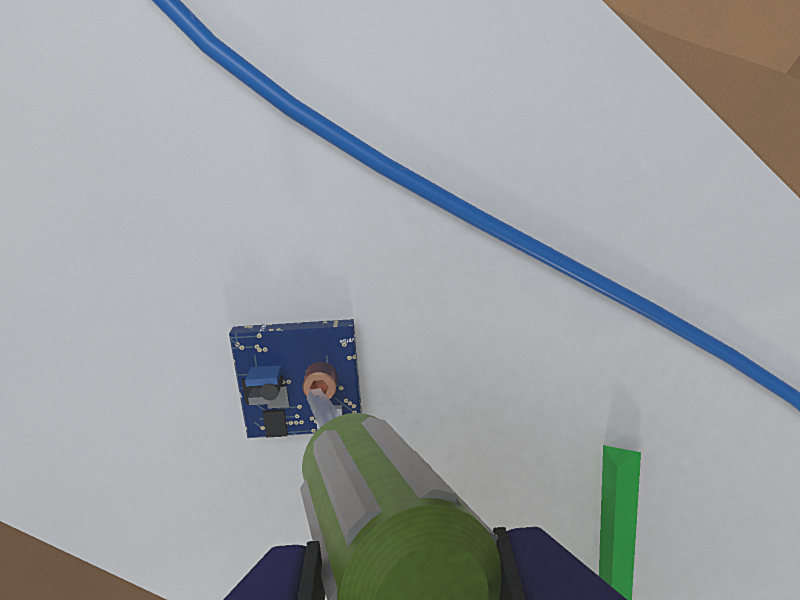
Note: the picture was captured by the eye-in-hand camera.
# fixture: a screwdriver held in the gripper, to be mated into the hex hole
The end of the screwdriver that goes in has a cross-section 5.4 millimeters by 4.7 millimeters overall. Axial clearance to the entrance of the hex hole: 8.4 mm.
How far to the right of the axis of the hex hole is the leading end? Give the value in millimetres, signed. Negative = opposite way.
0

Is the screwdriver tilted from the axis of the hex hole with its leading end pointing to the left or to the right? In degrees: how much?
9° left

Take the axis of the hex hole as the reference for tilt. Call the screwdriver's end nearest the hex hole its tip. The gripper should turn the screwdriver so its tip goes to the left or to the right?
So the tip goes to the right.

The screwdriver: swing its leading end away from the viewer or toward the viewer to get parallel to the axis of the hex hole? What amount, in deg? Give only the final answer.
20° toward

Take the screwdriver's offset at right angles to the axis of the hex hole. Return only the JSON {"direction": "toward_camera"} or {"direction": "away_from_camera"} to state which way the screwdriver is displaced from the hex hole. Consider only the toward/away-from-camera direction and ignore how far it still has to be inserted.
{"direction": "toward_camera"}

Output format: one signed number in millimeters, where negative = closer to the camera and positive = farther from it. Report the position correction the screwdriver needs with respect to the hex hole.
2
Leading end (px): (316, 396)
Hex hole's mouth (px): (319, 387)
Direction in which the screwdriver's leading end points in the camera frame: [-0.28, -0.06, 0.96]
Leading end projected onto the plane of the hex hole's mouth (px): (319, 382)
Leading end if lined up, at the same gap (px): (316, 402)
